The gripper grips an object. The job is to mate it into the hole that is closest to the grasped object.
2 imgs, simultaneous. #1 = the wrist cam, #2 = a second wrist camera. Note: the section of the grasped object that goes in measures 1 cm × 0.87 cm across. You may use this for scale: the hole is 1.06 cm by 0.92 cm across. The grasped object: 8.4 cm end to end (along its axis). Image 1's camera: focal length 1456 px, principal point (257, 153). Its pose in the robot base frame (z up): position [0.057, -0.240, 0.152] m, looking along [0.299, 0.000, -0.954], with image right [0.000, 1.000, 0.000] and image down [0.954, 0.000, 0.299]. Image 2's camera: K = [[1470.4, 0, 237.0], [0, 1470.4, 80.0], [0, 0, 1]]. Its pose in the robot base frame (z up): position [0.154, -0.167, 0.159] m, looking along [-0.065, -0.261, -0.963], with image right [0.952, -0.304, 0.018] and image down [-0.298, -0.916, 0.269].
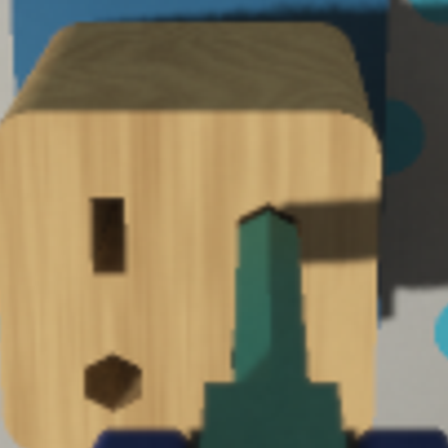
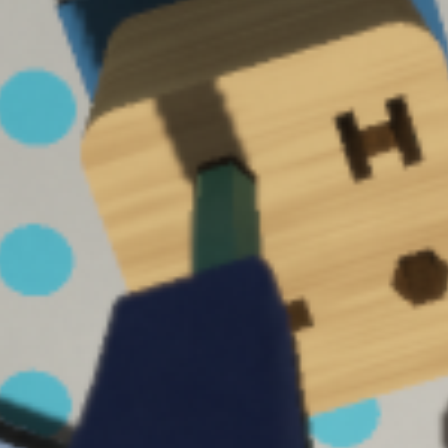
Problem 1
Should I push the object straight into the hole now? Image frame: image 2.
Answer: Yes. It's lined up and straight, so push it straight in.
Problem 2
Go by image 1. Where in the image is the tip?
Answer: (267, 243)
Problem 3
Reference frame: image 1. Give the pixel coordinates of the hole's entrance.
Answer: (267, 236)
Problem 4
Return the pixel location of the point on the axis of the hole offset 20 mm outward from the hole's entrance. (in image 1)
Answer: (268, 288)
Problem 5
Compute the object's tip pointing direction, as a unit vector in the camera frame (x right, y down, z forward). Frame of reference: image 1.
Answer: [0.00, -0.30, 0.95]
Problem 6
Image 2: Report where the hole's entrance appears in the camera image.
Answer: (225, 186)
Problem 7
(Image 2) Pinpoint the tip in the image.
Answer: (223, 195)
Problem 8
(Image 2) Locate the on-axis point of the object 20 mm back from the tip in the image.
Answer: (225, 245)
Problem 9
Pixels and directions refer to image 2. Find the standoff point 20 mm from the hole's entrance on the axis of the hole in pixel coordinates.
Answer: (226, 235)
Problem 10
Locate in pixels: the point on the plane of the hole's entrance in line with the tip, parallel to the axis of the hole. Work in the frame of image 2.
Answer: (223, 186)
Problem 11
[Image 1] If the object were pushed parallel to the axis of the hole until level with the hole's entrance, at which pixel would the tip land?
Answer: (267, 235)
